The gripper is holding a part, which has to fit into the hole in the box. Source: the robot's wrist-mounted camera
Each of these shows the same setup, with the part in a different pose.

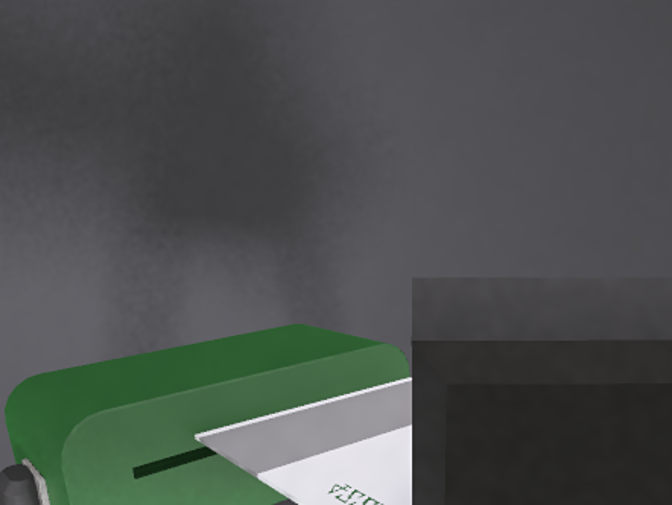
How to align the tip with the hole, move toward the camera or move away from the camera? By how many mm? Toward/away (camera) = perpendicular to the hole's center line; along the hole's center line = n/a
Toward, 7 mm
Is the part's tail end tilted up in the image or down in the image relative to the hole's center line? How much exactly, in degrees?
Down, 1.9 degrees
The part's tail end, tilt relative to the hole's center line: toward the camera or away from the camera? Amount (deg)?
Toward, 1.4 degrees
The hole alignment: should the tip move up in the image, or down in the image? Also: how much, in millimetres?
Down, 10 mm
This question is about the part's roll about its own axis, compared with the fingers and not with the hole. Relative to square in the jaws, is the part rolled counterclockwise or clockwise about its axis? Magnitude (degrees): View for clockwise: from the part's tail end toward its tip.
Counterclockwise, 0.1 degrees

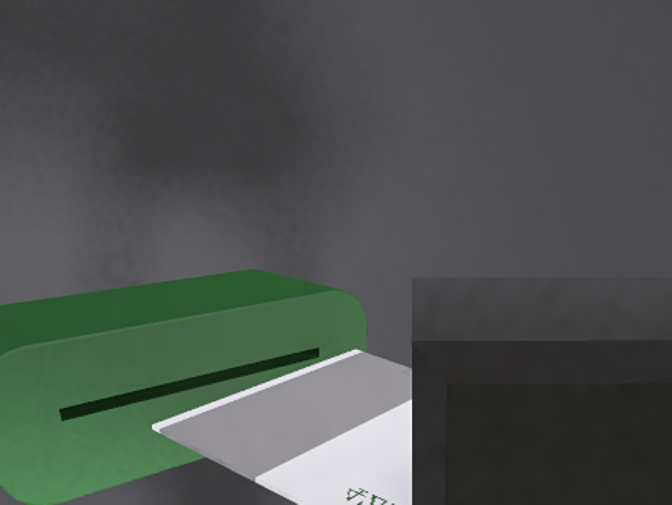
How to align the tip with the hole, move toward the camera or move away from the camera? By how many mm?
Toward, 7 mm
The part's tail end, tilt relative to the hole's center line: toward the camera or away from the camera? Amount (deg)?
Away, 13.8 degrees
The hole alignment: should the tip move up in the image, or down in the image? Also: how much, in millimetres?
Down, 5 mm
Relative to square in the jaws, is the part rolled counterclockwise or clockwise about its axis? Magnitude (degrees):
Counterclockwise, 0.7 degrees

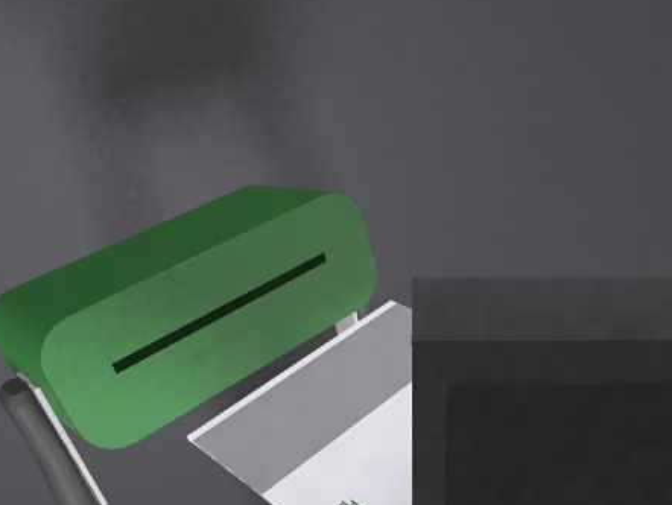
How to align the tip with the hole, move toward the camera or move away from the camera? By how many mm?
Toward, 7 mm
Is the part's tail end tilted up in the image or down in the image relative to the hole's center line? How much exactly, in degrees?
Down, 5.4 degrees
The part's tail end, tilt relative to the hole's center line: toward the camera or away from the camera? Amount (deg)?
Away, 5.1 degrees
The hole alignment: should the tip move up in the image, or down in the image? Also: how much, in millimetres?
Up, 6 mm
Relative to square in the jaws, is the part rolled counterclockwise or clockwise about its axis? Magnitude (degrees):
Counterclockwise, 20.2 degrees

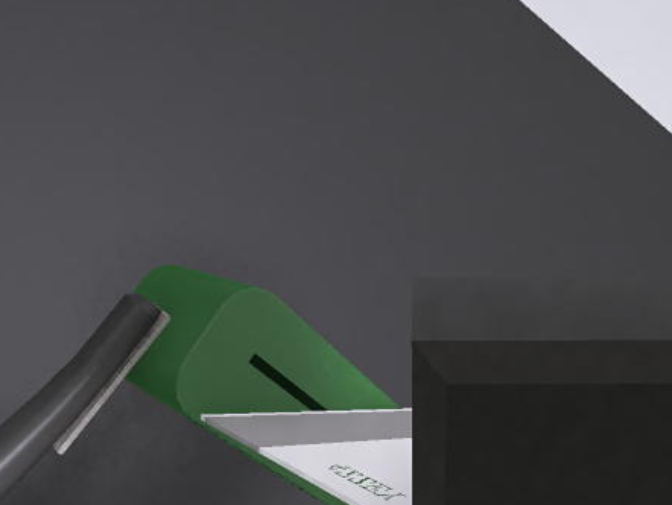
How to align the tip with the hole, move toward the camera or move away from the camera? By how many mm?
Away, 8 mm
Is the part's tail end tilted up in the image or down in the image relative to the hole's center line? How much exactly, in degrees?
Up, 0.9 degrees
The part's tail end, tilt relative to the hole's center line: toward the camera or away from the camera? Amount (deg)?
Toward, 5.6 degrees
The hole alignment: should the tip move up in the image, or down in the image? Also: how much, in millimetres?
0 mm
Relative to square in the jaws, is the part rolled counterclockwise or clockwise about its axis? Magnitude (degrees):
Clockwise, 11.7 degrees

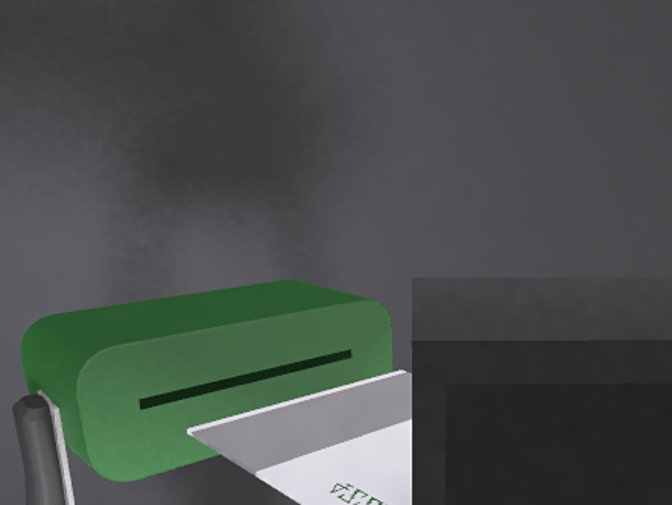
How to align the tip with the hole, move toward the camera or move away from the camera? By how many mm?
0 mm
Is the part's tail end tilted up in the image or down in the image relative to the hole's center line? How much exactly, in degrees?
0.0 degrees
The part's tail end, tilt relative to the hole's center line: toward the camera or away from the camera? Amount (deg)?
0.0 degrees
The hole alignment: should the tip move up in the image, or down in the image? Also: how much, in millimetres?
0 mm
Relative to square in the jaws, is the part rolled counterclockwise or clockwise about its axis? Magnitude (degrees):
0.0 degrees
